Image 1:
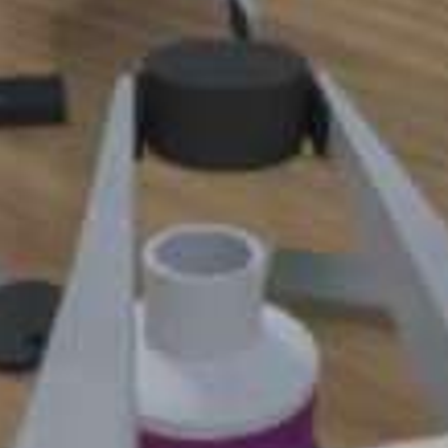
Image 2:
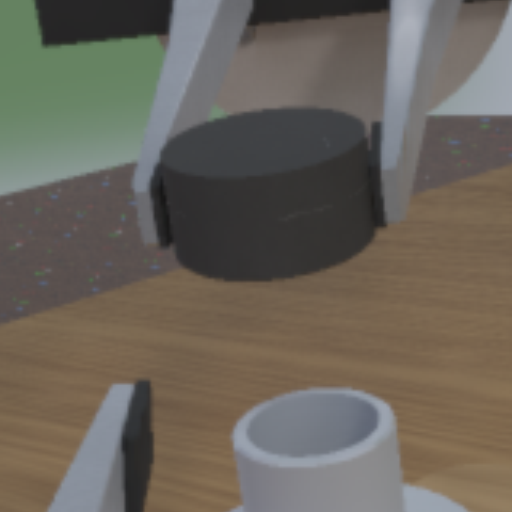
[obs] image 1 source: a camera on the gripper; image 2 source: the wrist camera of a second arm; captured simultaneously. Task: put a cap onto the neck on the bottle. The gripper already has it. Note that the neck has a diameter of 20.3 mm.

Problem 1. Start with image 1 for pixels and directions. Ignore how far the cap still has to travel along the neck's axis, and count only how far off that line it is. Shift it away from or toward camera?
Away

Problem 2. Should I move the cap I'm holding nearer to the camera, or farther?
I should move it farther.

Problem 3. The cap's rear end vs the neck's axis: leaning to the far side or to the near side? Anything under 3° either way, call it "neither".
neither
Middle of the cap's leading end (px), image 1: [224, 141]
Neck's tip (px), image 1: [204, 251]
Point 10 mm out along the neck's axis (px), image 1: [205, 198]
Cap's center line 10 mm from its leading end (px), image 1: [225, 80]
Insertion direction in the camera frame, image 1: [0.01, 0.95, 0.31]
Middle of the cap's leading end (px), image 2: [275, 241]
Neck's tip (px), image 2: [313, 423]
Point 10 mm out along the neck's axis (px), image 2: [303, 351]
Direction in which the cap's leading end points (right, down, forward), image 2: [0.13, 0.90, 0.42]
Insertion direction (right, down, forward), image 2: [0.13, 0.90, 0.42]
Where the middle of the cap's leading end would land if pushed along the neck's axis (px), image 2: [298, 404]
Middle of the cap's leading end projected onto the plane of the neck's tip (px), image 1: [220, 268]
